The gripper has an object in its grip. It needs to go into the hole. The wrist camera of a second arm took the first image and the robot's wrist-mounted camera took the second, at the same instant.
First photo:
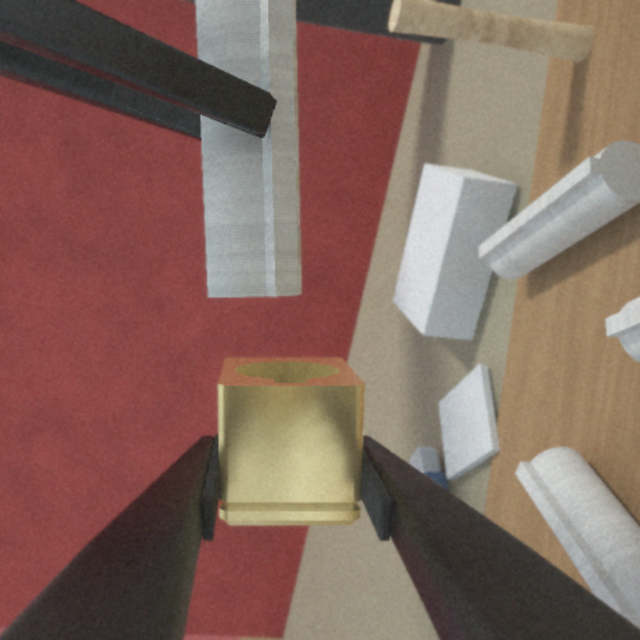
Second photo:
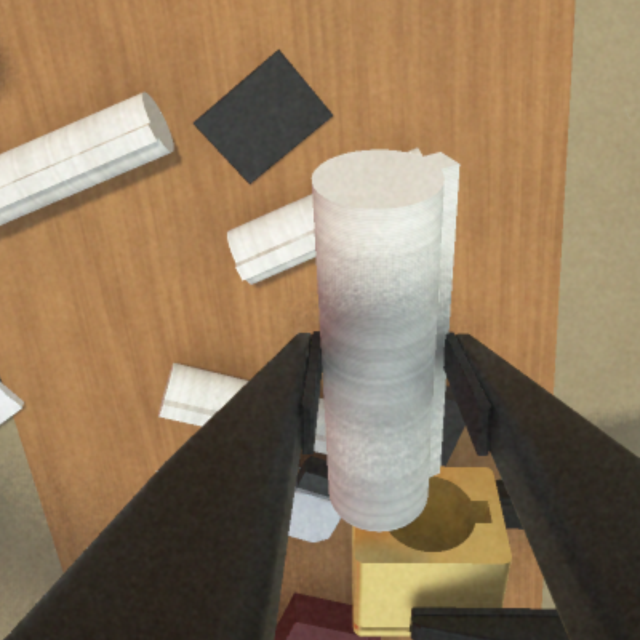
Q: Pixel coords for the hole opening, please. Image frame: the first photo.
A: [287, 369]
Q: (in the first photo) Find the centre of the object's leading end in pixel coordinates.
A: [254, 295]
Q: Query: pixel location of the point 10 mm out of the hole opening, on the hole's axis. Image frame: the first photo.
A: [287, 325]
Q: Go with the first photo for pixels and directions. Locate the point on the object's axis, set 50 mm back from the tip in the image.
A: [248, 76]
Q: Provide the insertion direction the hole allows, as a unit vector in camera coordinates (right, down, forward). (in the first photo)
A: [0.00, 0.98, 0.18]
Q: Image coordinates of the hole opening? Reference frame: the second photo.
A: [428, 511]
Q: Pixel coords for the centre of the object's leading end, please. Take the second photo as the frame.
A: [378, 489]
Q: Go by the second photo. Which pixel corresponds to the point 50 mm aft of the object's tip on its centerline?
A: [378, 313]
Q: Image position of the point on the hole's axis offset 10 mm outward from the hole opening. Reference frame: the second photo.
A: [430, 483]
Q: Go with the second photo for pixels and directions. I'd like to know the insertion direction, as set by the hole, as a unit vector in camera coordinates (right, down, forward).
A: [-0.01, 0.86, 0.51]
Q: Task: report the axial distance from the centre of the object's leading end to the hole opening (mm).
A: 16.0 mm
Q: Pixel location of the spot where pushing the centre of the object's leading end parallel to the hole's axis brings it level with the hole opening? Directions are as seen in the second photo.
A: [376, 536]
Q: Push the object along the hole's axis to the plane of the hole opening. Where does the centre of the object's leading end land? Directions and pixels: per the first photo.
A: [254, 360]
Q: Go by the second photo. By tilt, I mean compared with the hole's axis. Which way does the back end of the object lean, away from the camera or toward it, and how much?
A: Toward the camera, 2 degrees.
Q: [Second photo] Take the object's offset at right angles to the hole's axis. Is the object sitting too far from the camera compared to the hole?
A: No
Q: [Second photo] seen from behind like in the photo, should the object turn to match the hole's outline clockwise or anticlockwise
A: clockwise
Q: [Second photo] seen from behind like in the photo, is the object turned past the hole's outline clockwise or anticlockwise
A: anticlockwise
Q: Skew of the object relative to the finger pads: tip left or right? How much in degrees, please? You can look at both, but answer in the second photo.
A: Right, 2°
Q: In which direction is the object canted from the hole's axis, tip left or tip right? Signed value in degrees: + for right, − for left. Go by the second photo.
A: +2
